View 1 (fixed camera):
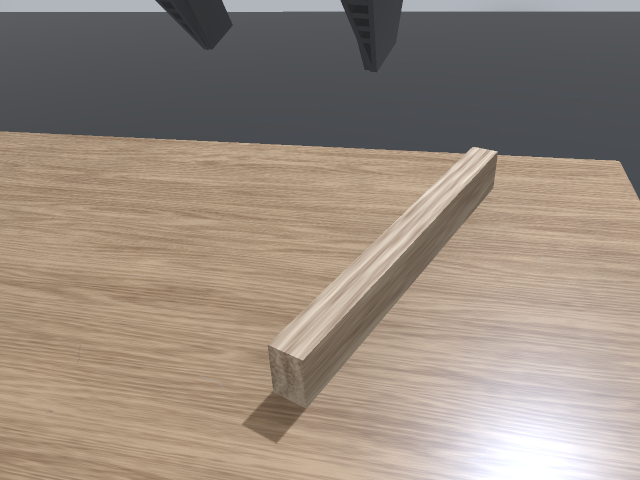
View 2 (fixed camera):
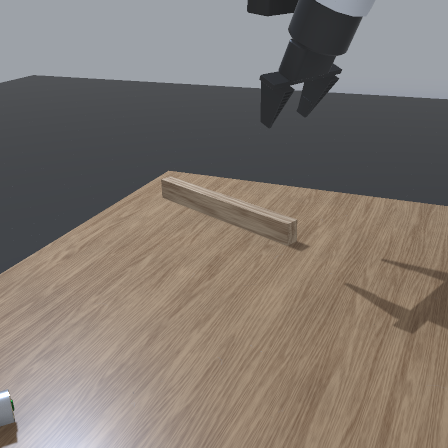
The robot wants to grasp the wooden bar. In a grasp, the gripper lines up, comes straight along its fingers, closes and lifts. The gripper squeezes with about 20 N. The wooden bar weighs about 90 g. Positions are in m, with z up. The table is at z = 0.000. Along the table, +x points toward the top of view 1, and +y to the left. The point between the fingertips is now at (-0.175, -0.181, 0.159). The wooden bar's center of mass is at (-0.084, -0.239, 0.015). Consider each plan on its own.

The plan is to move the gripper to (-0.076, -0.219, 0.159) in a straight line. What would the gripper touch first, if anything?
Nothing

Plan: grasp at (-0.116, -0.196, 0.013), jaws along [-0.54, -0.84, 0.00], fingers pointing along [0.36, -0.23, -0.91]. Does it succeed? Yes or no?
Yes

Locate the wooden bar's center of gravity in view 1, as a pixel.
(409, 246)
